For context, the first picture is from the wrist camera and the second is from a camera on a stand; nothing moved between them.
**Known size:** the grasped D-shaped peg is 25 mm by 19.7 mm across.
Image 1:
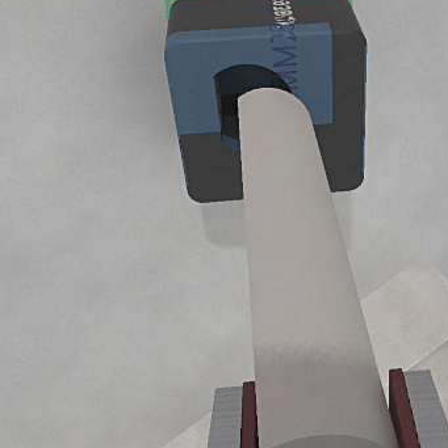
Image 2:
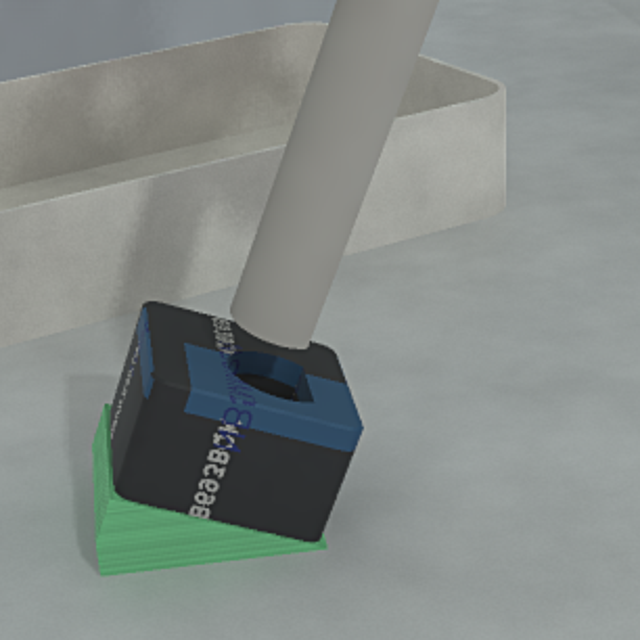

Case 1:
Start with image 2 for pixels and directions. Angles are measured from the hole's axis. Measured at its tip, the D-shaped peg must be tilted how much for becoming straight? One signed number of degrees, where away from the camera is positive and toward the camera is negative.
-4°

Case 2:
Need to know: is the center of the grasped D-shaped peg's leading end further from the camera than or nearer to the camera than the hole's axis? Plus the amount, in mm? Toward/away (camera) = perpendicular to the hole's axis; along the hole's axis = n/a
1.3 mm nearer

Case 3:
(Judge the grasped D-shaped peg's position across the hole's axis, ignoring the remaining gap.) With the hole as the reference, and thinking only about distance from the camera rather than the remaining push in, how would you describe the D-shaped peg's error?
Closer to the camera than the target

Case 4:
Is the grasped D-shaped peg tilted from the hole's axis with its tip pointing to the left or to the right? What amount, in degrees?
1 deg left

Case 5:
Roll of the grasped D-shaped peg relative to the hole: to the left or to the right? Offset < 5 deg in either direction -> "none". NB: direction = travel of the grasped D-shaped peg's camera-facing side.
none

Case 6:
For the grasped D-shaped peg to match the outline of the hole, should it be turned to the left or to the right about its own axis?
left

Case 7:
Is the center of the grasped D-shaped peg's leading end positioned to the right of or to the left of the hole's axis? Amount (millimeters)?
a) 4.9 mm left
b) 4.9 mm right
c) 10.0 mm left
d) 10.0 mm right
a
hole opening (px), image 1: (247, 109)
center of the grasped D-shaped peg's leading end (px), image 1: (267, 130)
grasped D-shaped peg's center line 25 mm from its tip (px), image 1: (273, 173)
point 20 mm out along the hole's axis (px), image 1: (250, 143)
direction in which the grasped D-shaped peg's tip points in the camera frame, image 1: [-0.13, -0.58, 0.80]
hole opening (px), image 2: (277, 376)
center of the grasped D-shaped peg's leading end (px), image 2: (275, 323)
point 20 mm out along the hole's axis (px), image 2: (301, 307)
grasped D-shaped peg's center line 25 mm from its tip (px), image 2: (307, 236)
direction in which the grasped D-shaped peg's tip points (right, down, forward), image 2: [-0.31, 0.81, 0.49]
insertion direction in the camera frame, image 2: [-0.30, 0.85, 0.44]
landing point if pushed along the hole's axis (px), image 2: (259, 371)
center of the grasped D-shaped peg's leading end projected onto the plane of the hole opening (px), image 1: (264, 107)

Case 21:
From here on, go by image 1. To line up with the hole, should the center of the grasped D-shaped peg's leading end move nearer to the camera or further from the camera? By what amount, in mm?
0.0 mm
